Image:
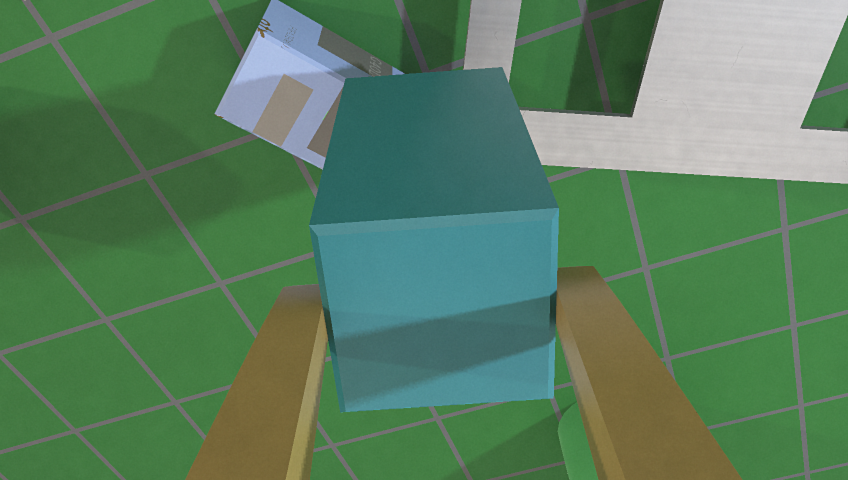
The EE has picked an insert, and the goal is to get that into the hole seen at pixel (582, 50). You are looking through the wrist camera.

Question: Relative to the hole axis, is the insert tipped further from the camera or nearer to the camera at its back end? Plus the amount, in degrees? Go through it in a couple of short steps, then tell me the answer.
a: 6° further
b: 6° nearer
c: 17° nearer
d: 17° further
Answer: If it were straight, the insert would be seen about 28° from end-on
It's seen about 22° from end-on
Its back end leans 28 - 22 = 6° nearer to the camera, so its tip points further from the camera
Final answer: b
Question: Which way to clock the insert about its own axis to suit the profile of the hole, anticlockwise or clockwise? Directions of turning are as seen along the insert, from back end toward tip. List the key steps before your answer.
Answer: Across its tip, its midline runs from [359, 148] to [497, 139]
Matched to the hole, that would run from [359, 139] to [497, 148]
So it's rolled about 8° anticlockwise
Final answer: clockwise
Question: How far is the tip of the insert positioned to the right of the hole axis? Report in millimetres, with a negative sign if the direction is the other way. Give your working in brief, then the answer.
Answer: Tip at [428, 144], hole at [582, 50]
Gap along the axis ≈ 28.1 mm
Pushed straight in, it lands at [426, 95]
Its miss has a component of 162.0 px to the left
Scale that way ≈ 3.78 px/mm
Offset = 162.0 / 3.78 = 42.9 mm
Final answer: -42.9
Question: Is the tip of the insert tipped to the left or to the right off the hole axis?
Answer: left
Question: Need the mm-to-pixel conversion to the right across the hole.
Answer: 3.9
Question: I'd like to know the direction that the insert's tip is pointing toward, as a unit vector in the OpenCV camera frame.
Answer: [-0.02, -0.49, 0.87]
